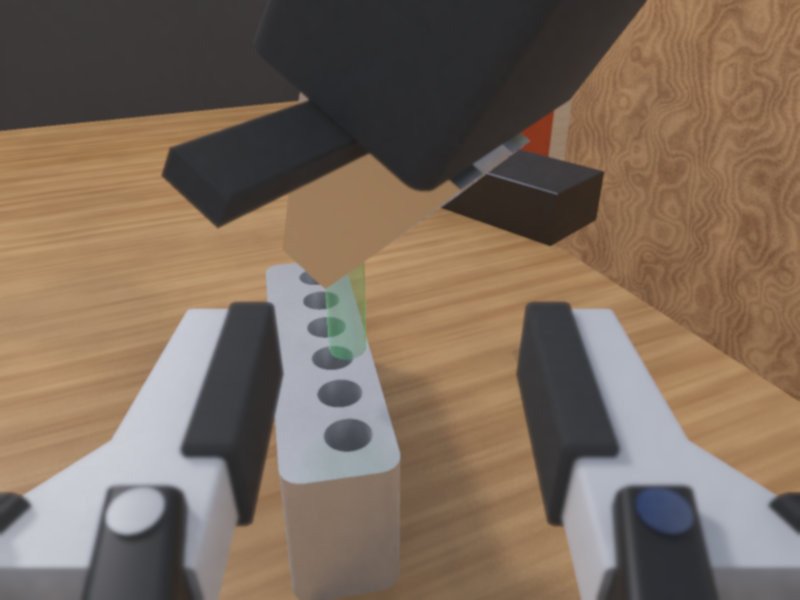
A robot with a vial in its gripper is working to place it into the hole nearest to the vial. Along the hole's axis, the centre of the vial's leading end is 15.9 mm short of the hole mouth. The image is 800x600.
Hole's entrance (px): (339, 393)
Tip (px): (347, 349)
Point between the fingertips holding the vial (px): (337, 248)
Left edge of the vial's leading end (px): (331, 350)
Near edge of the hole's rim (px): (340, 407)
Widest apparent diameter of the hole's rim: 45 px
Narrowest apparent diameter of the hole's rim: 28 px
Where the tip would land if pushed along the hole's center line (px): (349, 395)

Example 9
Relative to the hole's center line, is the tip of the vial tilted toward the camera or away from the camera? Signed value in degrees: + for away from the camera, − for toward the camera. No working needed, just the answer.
0.0

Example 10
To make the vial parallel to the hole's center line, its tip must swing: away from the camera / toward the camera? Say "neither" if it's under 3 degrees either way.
neither

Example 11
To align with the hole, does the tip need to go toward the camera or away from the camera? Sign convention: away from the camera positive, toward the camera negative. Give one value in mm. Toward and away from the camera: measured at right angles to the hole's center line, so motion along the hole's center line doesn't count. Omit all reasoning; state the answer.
1.5

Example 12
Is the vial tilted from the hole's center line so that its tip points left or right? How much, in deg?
0.0 degrees

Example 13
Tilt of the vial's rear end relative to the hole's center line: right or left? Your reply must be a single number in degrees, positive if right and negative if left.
0.0
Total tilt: 0.0 degrees
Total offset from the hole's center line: 3.1 mm
